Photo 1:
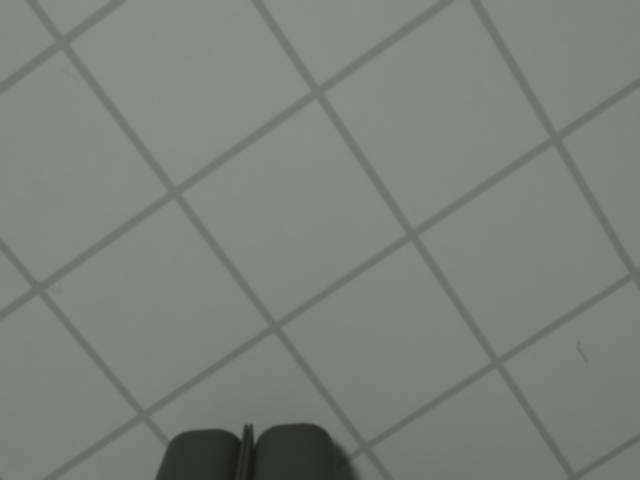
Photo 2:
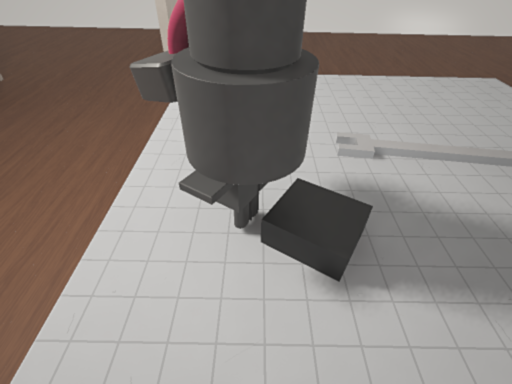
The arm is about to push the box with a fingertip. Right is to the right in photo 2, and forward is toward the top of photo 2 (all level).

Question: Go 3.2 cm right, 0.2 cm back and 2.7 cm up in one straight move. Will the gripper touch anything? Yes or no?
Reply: Yes
